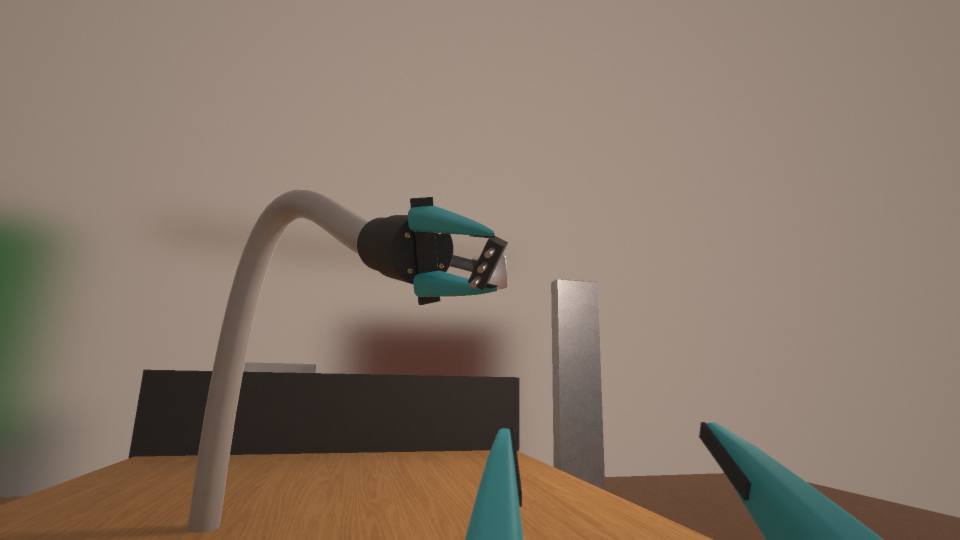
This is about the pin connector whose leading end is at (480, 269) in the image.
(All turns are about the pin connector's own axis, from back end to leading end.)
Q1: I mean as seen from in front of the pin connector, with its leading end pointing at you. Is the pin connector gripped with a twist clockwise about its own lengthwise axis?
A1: Yes

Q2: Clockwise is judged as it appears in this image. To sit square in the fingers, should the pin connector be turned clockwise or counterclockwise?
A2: Counterclockwise

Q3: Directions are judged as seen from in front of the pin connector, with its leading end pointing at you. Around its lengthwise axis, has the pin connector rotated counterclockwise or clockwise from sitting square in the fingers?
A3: Clockwise
